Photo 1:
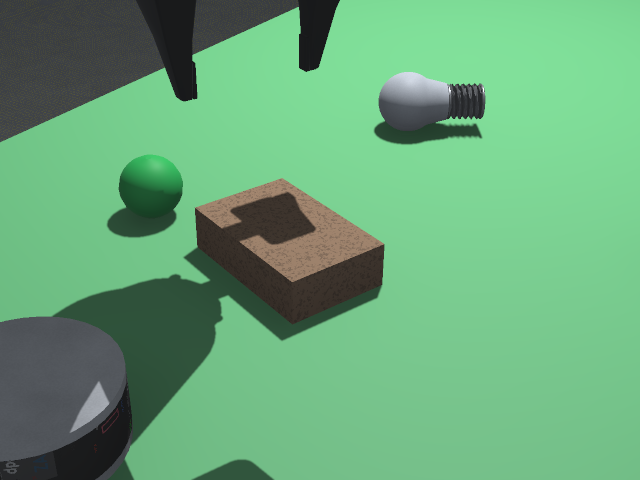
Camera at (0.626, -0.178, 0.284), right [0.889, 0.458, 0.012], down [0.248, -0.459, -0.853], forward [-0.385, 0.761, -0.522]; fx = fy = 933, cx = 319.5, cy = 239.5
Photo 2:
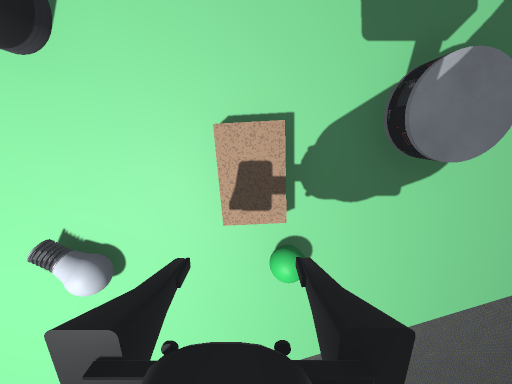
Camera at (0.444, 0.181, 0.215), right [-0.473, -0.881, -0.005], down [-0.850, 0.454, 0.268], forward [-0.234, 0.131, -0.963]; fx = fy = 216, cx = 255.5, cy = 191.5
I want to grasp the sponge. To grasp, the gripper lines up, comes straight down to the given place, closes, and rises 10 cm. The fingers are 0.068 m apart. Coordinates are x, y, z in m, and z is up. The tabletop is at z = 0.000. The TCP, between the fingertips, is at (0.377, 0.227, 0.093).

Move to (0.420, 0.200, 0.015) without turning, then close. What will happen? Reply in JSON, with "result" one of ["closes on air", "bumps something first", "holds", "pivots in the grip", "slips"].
{"result": "holds"}

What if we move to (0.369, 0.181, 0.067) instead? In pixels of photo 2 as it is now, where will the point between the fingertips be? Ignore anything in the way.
(304, 225)

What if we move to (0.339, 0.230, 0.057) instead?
(264, 273)
